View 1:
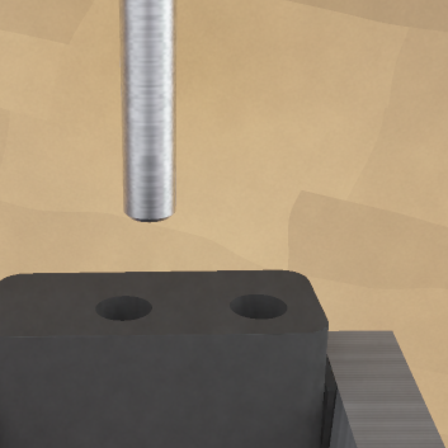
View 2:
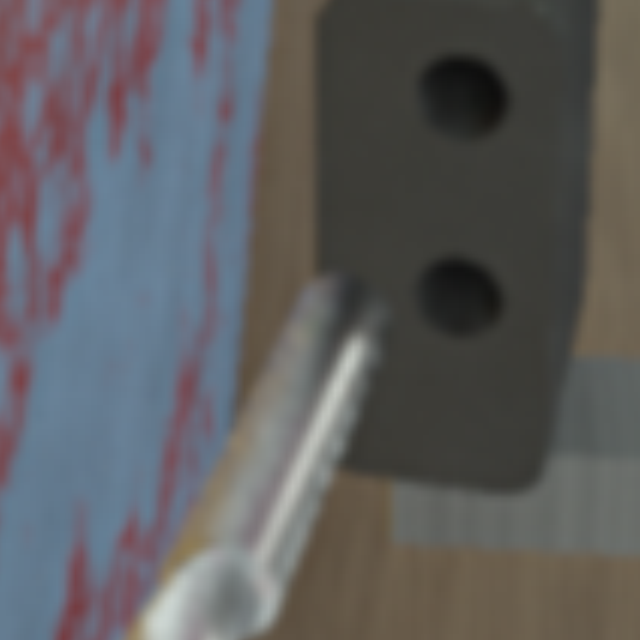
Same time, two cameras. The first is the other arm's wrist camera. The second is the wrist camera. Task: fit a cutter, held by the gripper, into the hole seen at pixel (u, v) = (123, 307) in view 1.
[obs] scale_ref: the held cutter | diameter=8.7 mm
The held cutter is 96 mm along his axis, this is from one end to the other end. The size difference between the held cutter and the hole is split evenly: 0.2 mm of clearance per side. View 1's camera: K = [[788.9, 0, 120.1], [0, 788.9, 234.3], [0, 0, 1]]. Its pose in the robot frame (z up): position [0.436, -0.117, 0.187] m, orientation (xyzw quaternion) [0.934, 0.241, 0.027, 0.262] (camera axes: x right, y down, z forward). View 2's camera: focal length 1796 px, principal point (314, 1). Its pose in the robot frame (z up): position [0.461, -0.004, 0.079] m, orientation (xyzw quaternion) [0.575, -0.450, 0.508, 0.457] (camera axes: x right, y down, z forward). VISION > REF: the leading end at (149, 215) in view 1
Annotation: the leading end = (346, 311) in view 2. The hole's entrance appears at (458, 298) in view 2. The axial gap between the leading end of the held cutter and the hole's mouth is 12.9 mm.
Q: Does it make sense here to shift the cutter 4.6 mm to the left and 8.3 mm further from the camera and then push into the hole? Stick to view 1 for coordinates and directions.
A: No. That move goes the wrong way. Move the cutter 4.6 mm to the left and 8.3 mm nearer to the camera. Then push it straight in.
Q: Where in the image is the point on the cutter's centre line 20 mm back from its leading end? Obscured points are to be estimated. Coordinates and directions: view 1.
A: (148, 94)
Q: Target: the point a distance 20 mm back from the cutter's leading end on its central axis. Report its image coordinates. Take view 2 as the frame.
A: (294, 425)
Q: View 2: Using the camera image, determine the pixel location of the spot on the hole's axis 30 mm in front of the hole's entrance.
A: (396, 466)
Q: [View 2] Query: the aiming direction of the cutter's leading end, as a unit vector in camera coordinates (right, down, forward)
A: [0.24, -0.32, 0.92]
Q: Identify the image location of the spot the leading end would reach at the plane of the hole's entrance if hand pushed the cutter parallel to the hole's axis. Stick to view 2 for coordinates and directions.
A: (376, 249)
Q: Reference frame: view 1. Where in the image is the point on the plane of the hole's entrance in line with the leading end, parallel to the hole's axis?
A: (150, 286)
